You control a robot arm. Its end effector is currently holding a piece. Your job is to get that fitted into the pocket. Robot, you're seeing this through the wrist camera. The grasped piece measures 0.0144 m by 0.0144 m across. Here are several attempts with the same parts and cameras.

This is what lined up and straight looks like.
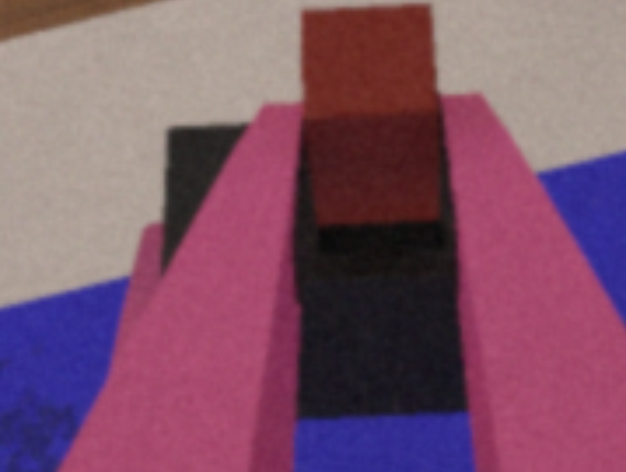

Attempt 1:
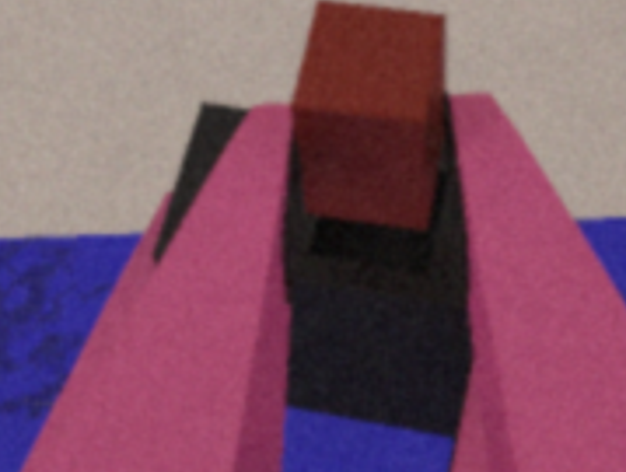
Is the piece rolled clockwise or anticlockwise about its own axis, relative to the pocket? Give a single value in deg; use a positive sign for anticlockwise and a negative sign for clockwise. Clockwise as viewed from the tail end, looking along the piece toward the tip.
2

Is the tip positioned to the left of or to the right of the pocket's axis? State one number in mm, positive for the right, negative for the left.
0.1

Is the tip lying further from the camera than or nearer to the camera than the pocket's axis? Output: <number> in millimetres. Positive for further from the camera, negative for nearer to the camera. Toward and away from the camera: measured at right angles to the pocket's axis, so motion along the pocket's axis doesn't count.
0.0

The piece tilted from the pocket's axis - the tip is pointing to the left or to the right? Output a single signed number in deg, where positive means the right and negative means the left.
0

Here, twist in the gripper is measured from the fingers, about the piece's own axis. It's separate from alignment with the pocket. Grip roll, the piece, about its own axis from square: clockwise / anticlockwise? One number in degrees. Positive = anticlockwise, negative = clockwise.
-12
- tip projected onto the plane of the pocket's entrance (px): (380, 212)
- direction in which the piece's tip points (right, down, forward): [0.05, 0.51, 0.86]
